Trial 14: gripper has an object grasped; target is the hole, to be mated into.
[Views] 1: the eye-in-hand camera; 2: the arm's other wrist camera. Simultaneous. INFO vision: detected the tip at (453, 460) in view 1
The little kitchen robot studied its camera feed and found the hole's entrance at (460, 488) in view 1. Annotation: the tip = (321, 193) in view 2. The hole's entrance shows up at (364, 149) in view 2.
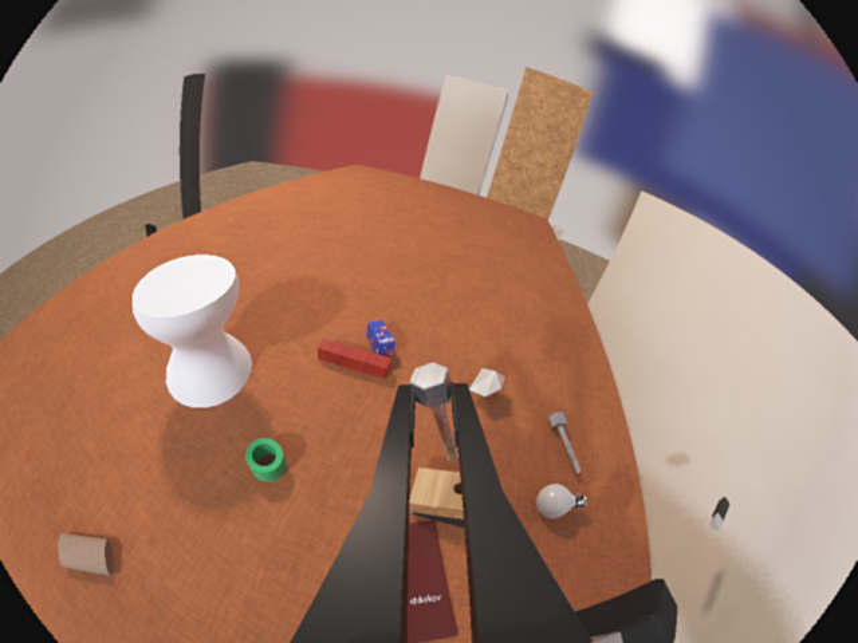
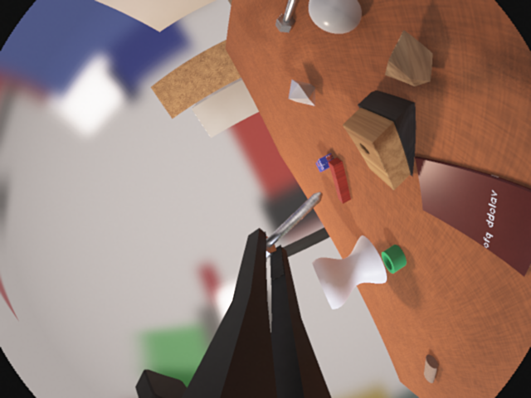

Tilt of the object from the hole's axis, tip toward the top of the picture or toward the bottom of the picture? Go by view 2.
up
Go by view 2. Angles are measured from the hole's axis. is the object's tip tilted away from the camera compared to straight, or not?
no
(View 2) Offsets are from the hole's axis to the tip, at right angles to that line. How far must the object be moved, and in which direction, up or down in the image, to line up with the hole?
1.9 mm up
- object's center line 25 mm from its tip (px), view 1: (445, 432)
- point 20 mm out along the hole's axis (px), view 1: (458, 473)
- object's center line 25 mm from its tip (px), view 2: (293, 219)
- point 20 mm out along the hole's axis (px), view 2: (340, 171)
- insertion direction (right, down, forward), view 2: [0.69, -0.65, -0.33]
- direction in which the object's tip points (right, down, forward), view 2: [0.62, -0.68, -0.40]
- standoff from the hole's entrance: 37.2 mm
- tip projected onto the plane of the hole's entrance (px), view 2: (366, 151)
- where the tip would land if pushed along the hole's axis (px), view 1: (457, 489)
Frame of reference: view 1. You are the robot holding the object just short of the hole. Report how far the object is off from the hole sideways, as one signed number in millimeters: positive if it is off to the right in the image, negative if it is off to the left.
-2.0 mm
